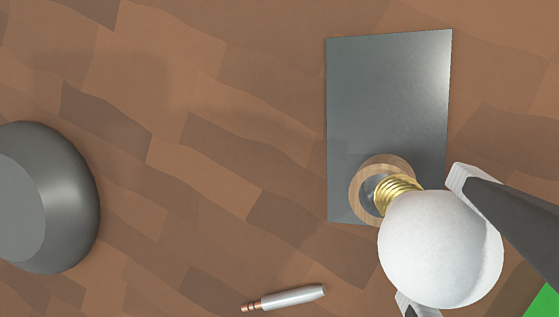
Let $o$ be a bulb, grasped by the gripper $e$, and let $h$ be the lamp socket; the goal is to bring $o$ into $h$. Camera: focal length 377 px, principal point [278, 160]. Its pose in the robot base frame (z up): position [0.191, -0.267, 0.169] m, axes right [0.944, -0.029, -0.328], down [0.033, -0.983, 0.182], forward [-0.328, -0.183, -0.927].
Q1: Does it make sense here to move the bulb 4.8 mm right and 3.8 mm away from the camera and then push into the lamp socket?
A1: Not yet. That move goes the wrong way. Swing the bulb's tail end 20° left and 4° towards the camera, pivoting on its leading end. Shift the bulb 4.8 mm left and 3.8 mm away from the camera. Then slide it straight in.
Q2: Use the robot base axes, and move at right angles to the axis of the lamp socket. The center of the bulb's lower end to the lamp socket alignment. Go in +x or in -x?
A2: -x
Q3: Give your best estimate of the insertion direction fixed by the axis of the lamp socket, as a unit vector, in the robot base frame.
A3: [0.00, 0.00, -1.00]
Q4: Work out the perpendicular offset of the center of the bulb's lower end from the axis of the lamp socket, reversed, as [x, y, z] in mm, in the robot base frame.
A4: [-5.4, -3.0, 0.0]
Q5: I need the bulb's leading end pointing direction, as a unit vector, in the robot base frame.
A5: [-0.33, 0.13, -0.94]
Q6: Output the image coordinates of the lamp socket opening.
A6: [381, 196]
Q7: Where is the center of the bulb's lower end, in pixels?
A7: [395, 194]
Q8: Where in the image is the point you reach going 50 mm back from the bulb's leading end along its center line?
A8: [460, 278]
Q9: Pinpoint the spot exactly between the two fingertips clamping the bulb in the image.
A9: [433, 236]
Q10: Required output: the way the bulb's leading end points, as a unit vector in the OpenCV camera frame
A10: [-0.01, -0.31, 0.95]
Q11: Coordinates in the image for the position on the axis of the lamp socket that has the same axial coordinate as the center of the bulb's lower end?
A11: [380, 201]
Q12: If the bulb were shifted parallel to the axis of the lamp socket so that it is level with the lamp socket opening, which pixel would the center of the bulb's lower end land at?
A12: [396, 189]
